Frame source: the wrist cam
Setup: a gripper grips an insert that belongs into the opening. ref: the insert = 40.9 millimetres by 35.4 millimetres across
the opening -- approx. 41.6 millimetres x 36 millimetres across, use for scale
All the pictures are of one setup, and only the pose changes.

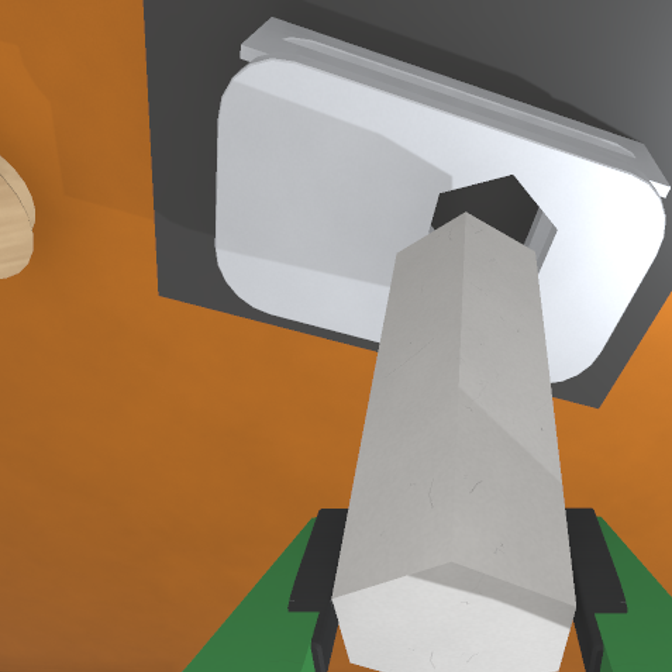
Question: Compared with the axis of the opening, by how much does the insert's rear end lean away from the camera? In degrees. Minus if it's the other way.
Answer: +2
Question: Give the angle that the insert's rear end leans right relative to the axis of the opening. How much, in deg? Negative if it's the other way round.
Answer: -2
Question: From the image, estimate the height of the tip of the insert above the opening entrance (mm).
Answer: 27.5 mm

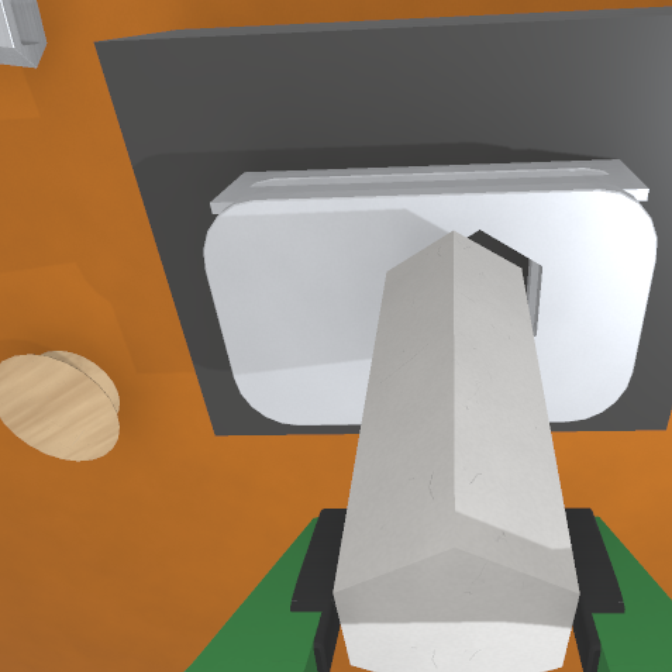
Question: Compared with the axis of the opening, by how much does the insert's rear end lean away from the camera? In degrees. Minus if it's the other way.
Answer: +5
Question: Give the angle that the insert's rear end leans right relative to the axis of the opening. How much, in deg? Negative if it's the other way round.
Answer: 0
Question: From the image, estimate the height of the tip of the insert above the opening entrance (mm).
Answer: 13.7 mm

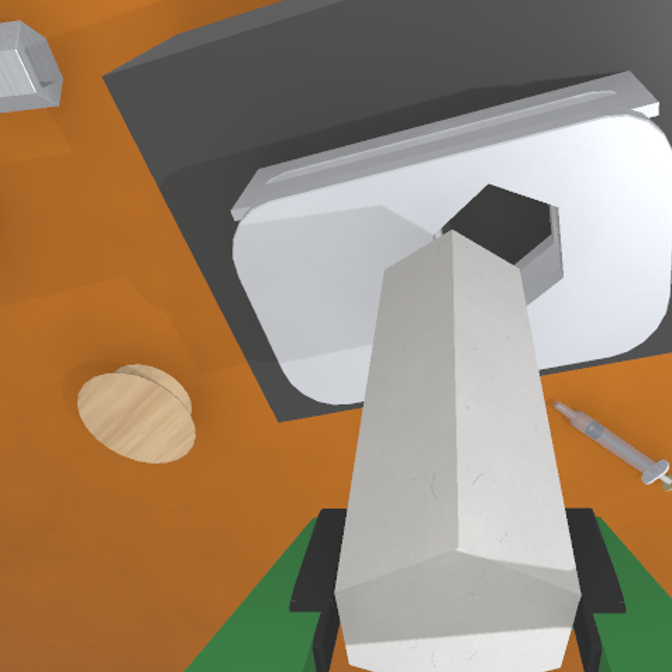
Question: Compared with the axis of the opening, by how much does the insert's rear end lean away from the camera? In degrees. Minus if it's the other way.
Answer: 0
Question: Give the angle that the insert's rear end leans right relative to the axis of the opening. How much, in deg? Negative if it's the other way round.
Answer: 0
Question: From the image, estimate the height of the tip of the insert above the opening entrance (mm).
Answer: 23.7 mm

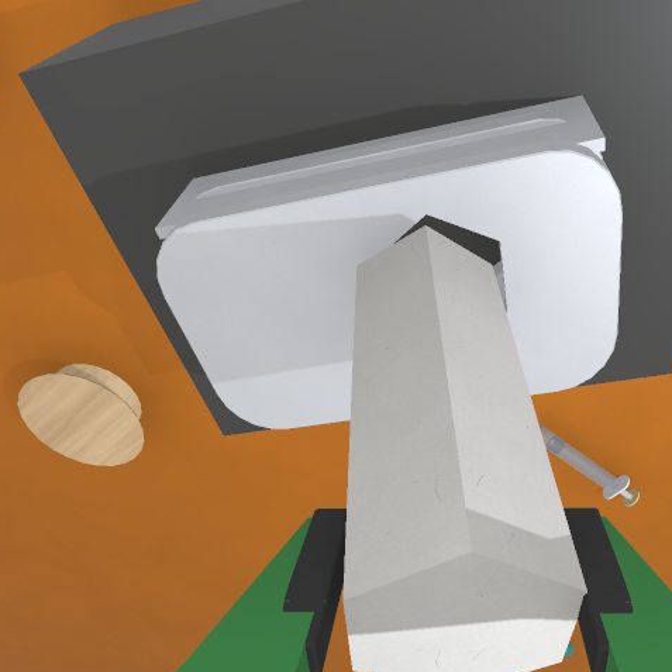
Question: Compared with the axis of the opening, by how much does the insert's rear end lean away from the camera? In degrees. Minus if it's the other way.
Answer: -1
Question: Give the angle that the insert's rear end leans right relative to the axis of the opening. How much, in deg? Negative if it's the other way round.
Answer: +5
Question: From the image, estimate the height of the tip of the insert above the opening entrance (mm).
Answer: 8.5 mm

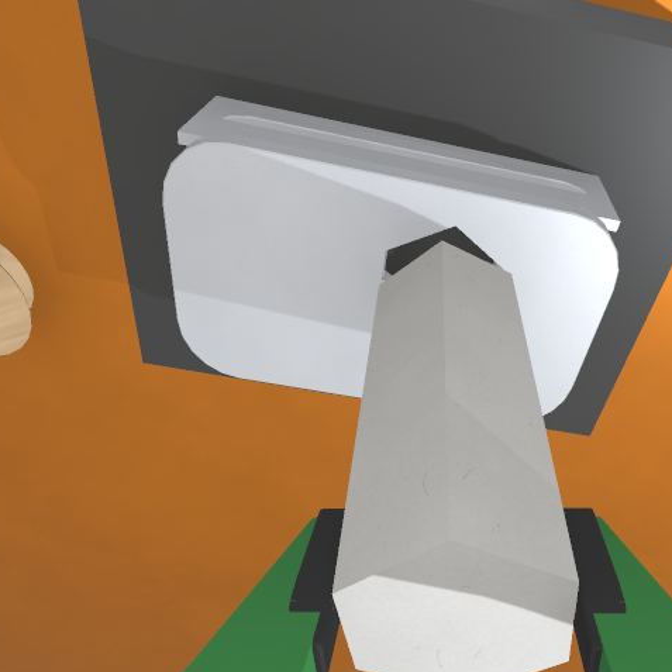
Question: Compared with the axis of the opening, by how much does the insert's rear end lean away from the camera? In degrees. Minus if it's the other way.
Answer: -2
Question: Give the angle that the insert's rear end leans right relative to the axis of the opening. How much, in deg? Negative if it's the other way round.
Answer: +1
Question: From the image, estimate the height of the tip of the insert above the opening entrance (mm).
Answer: 15.6 mm

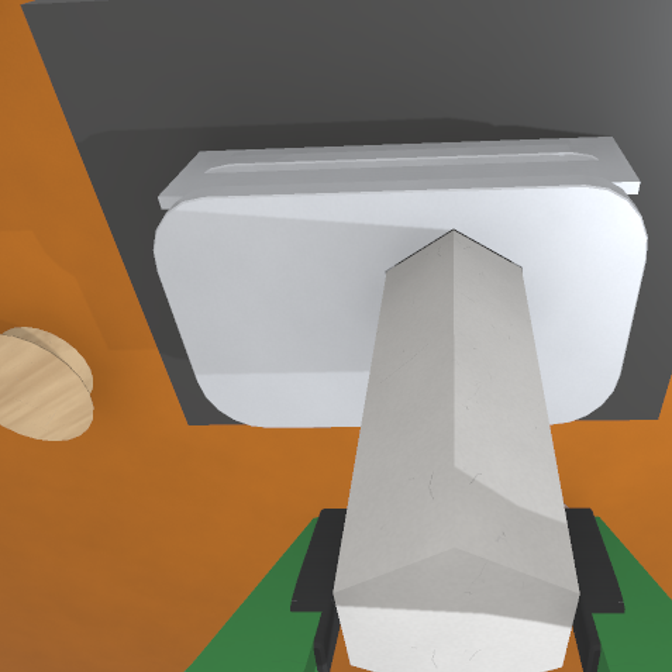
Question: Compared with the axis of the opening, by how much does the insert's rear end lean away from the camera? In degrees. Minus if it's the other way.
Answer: 0
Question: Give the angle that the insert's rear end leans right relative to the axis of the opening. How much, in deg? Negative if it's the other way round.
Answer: 0
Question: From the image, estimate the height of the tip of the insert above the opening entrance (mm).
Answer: 0.2 mm

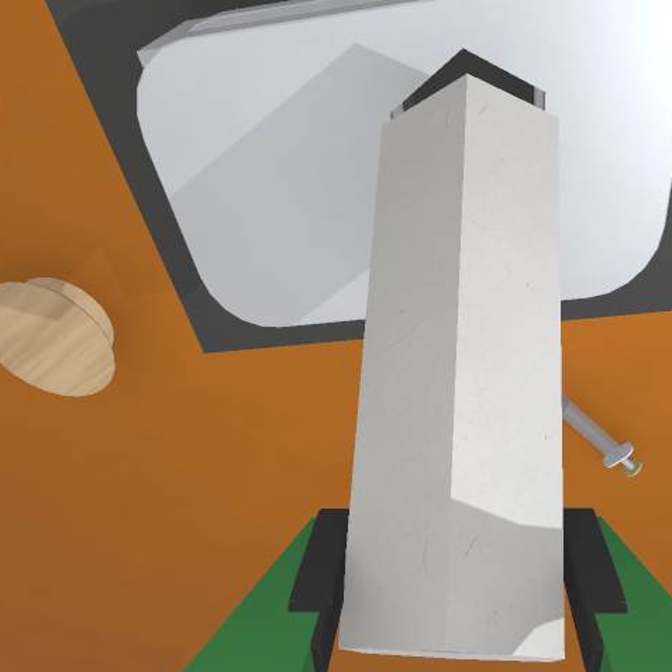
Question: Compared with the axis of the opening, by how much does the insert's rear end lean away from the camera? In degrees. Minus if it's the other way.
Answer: +27
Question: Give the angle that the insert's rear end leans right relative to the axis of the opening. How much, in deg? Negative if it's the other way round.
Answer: -3
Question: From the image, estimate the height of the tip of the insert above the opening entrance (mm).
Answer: 19.8 mm

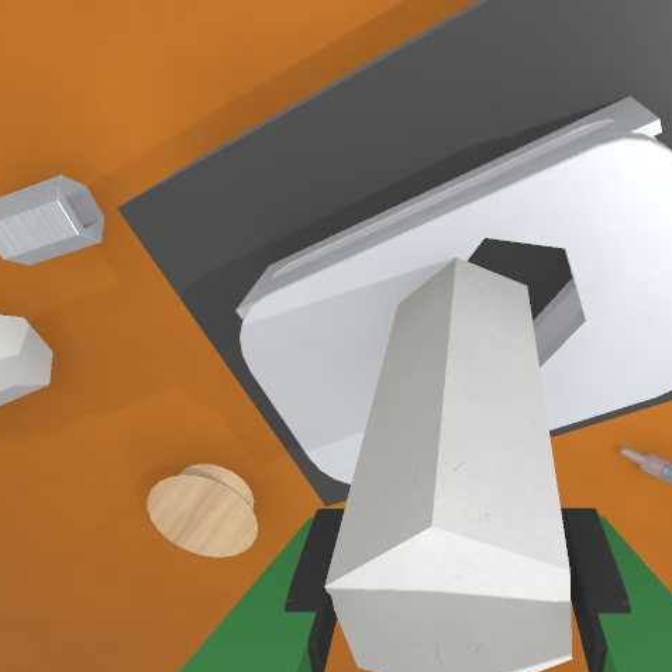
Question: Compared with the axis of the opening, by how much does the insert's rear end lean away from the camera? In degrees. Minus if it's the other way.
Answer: 0
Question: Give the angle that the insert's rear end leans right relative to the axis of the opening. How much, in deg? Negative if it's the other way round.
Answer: 0
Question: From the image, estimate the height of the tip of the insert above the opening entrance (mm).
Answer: 0.1 mm
